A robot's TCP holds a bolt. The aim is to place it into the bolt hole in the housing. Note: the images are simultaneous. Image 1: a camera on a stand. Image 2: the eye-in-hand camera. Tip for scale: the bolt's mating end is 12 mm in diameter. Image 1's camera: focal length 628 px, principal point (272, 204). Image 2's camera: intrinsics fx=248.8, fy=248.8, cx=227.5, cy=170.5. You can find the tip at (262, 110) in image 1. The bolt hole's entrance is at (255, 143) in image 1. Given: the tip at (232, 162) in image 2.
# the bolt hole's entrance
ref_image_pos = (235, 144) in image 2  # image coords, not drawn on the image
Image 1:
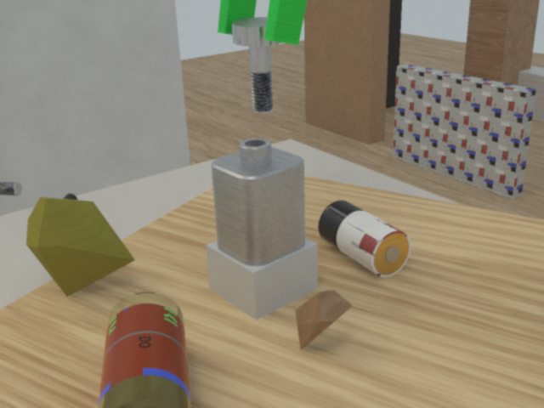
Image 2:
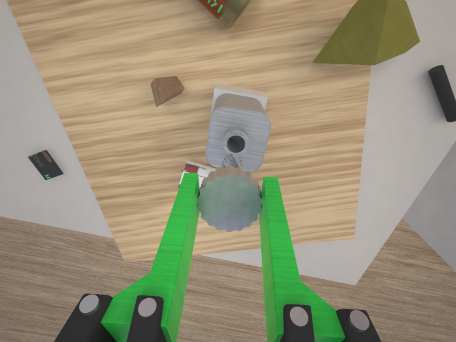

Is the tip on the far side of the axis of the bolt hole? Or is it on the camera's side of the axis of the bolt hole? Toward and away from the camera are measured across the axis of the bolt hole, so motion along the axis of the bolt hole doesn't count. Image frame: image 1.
Far side

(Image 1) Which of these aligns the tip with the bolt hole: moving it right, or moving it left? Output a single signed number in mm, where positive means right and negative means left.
-5.2

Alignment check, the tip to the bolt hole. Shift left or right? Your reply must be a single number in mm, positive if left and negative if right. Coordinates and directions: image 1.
5.2

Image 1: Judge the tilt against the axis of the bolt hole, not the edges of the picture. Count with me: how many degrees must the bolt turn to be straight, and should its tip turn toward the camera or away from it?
3 degrees, toward the camera.

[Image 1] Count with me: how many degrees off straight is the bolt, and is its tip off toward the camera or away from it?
3 degrees, away from the camera.

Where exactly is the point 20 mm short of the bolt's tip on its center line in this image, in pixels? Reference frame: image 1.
(261, 75)

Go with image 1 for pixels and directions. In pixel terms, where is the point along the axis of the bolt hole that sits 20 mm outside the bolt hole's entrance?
(253, 109)

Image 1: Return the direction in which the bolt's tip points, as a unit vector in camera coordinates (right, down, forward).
[0.04, 0.89, 0.45]

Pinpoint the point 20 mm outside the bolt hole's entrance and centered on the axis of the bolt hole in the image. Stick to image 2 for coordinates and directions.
(236, 155)

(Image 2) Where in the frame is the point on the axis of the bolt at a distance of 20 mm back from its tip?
(231, 176)

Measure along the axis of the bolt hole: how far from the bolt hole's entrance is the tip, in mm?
18.8 mm

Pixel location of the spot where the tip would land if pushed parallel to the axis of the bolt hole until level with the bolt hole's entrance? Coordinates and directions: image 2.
(232, 151)

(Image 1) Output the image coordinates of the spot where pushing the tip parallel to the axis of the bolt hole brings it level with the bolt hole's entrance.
(264, 141)
